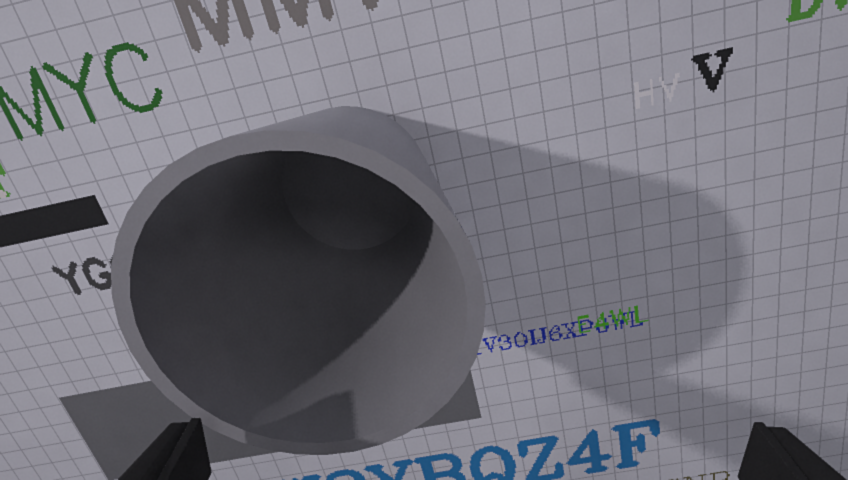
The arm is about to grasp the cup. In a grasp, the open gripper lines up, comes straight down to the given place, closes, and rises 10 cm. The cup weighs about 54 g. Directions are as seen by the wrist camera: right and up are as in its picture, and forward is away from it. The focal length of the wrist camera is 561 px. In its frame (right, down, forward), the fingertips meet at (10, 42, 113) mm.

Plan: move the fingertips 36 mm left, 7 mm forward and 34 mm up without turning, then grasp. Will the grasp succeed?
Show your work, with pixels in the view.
Open fingertips: (51, 273) and (555, 276)
Their height above the table: 69 mm
Way in: clear.
The fingers overlap it by 12 mm from their tips.
Width at the pads: 71 mm
Once gripped, the pads press on it head-on.
Weight: about 54 g
Center of mass: (333, 229), 2 mm horizontally from the middle of where it's gripped
The pads can hold that.
Answer: Yes

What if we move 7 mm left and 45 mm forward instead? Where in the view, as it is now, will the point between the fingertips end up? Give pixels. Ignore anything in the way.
(437, 387)

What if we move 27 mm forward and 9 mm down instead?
(465, 441)
